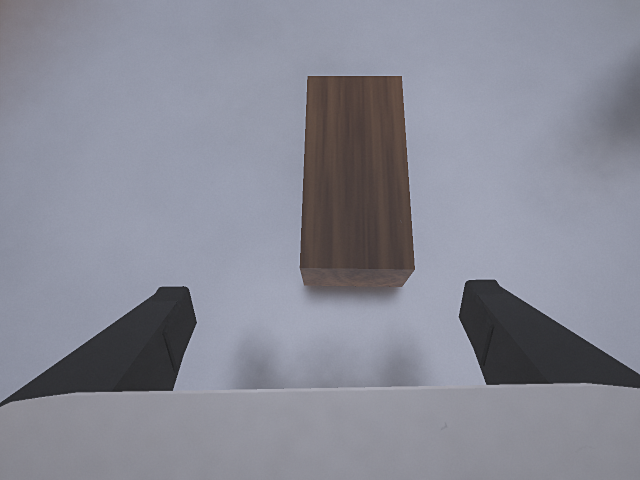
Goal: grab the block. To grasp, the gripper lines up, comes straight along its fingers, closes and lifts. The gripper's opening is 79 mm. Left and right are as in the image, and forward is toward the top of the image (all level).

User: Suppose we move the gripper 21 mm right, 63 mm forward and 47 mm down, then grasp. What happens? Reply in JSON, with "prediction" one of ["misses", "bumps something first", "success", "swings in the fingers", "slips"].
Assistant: {"prediction": "success"}

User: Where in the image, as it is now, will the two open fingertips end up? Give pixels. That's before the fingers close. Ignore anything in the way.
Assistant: [286, 189] and [456, 184]
